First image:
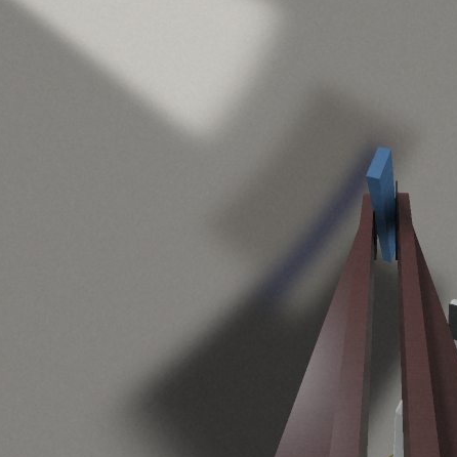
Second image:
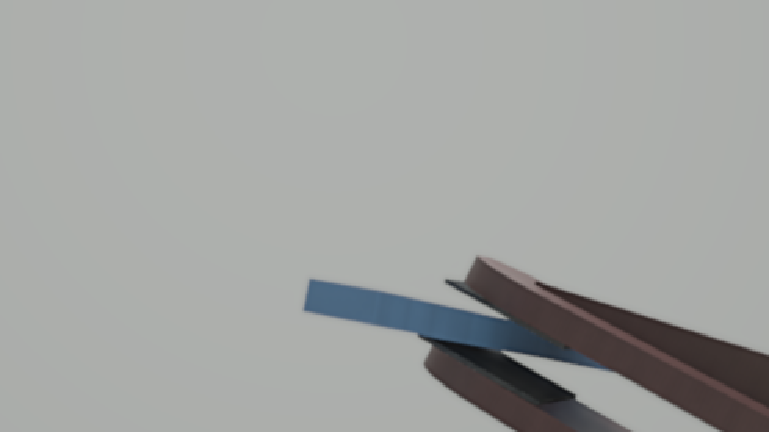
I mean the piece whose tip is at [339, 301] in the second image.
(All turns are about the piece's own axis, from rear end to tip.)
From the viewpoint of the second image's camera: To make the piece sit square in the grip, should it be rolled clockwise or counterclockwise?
clockwise

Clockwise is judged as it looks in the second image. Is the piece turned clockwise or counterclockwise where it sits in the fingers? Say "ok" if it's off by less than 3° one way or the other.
counterclockwise

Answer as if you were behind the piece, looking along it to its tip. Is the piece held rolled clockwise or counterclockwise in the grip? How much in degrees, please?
clockwise, 18°
